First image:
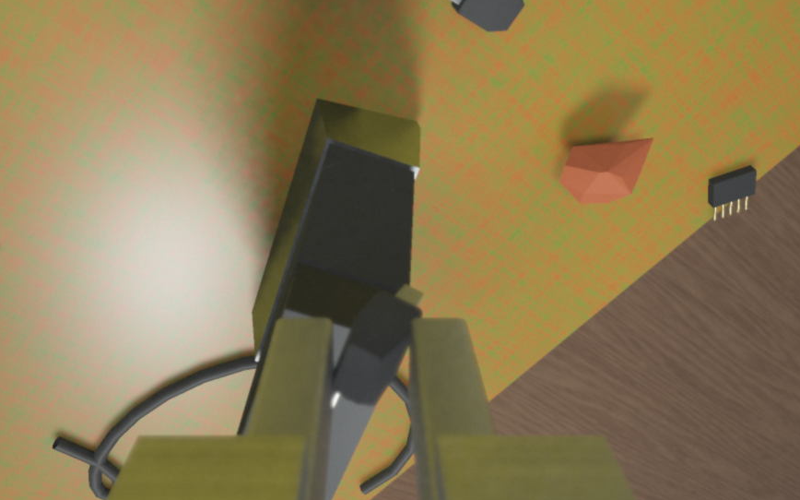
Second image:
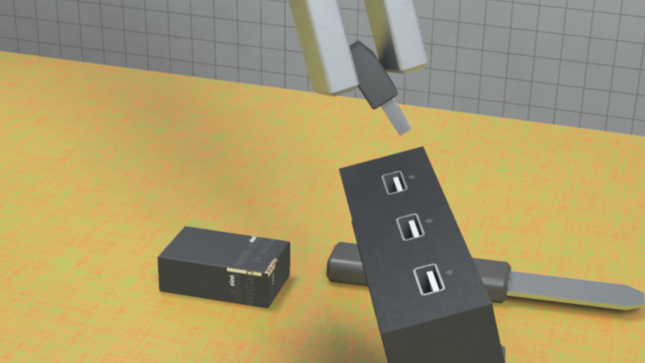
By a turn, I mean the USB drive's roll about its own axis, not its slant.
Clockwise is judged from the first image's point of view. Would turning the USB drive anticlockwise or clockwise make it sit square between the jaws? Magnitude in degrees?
Anticlockwise, 21°
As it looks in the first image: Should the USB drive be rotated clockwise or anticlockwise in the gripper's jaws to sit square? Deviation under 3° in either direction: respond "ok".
Anticlockwise
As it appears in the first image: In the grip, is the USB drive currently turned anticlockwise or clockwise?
Clockwise
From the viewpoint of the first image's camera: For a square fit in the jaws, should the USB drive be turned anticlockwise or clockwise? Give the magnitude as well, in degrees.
Anticlockwise, 21°
